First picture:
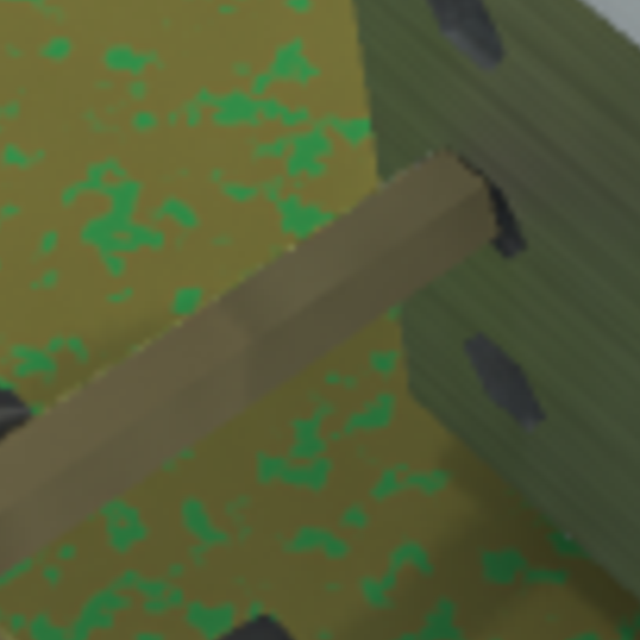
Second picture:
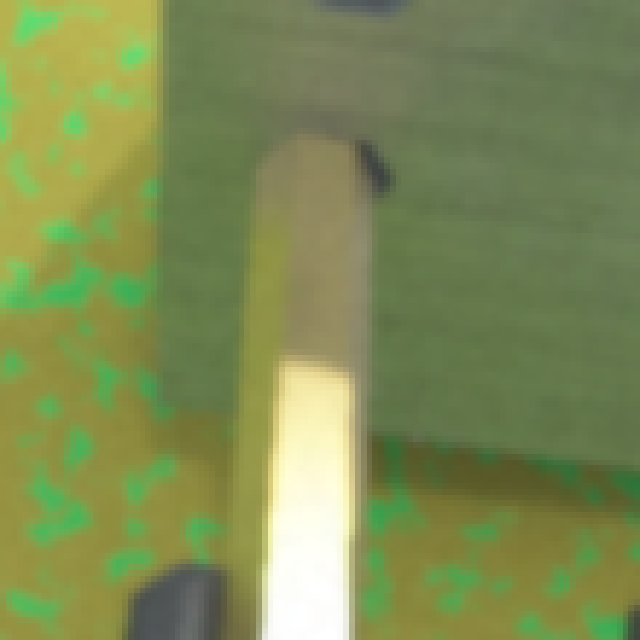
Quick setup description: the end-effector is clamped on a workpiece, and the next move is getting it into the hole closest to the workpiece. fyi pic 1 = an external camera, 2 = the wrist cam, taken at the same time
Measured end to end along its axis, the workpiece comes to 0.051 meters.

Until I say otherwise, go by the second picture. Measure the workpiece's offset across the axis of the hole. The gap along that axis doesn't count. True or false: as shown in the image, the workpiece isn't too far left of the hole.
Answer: False
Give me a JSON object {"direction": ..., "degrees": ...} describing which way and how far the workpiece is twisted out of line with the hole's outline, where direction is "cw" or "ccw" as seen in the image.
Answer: {"direction": "cw", "degrees": 8}
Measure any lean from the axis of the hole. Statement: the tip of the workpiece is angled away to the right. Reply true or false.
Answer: false
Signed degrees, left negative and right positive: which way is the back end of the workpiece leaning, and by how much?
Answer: +4°
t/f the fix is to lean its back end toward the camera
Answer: false
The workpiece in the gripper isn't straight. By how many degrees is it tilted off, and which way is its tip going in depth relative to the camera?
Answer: 9°, tip away from the camera
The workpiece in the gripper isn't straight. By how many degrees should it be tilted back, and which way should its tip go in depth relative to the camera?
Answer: 9°, tip toward the camera
